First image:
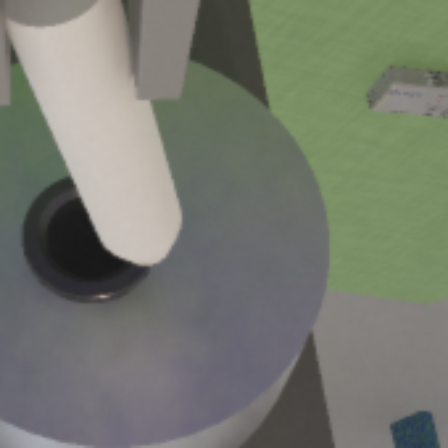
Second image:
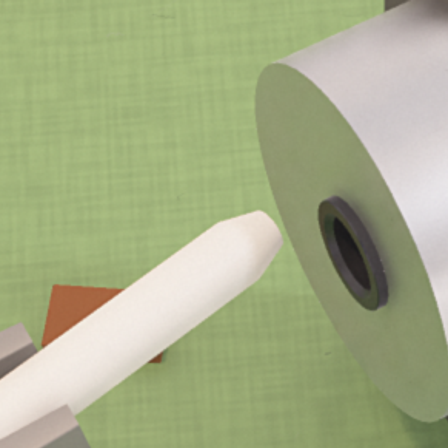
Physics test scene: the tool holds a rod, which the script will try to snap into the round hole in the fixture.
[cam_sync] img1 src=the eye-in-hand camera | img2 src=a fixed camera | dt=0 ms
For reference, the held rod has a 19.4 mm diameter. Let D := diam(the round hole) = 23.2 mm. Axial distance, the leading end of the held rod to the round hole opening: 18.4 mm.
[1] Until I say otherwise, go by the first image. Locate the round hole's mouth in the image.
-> (90,232)
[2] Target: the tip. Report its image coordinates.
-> (146,241)
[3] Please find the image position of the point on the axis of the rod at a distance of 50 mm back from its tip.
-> (107,133)
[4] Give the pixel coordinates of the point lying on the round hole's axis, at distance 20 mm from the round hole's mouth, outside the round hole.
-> (91,195)
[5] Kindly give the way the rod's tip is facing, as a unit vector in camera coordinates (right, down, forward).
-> [0.20, 0.58, 0.79]
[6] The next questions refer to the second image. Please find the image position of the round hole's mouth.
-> (347,256)
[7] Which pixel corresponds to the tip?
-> (269,228)
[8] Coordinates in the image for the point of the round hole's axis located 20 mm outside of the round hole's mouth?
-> (287,285)
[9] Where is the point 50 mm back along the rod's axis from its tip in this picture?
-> (131,329)
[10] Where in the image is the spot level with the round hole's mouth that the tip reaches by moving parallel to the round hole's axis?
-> (325,201)
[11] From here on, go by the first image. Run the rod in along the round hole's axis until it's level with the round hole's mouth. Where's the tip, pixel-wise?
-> (143,273)
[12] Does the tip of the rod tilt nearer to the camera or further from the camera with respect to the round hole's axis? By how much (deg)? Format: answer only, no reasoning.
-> Further, 1°
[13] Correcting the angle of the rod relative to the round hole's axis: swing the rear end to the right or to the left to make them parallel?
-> Right
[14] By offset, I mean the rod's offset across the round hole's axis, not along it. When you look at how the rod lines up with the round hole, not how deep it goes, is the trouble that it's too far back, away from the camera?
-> No
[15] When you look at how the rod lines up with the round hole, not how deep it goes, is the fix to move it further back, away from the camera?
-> Yes
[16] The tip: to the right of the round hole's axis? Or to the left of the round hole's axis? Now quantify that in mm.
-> Right, 13.8 mm
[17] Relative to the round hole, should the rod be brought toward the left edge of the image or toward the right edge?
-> It should be brought toward the left edge.
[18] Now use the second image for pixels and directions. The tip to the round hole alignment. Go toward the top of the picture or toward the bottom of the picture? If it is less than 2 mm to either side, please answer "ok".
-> Down
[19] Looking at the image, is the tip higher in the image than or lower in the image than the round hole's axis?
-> Higher
